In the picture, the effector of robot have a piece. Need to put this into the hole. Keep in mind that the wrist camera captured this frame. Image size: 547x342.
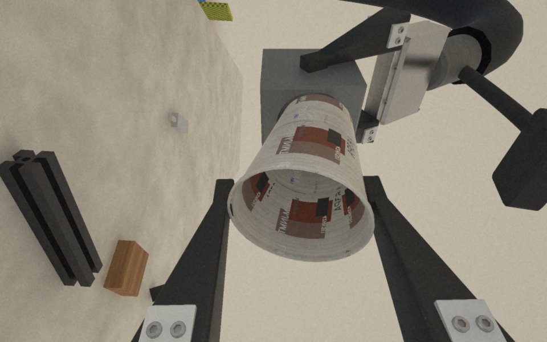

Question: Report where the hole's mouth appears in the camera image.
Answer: (310, 123)
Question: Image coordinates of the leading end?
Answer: (315, 126)
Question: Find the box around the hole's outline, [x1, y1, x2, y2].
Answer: [276, 92, 345, 150]
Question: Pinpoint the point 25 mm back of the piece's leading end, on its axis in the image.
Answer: (311, 149)
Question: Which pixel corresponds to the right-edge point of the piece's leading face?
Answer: (352, 123)
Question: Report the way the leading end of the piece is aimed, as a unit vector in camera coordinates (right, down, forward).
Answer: [0.23, -0.68, 0.70]
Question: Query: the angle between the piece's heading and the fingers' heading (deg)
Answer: 14
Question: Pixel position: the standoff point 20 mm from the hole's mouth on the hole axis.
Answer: (313, 139)
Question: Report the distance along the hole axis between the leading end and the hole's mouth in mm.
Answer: 20.9 mm
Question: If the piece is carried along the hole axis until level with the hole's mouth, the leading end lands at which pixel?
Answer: (312, 110)
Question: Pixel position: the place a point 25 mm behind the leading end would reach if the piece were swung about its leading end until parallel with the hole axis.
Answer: (319, 149)
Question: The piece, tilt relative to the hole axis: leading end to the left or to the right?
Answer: right
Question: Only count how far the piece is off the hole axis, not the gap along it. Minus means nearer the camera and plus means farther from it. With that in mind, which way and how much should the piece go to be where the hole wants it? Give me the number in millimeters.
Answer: +11.2 mm
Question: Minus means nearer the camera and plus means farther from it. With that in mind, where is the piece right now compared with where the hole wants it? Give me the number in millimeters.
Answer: -11.2 mm
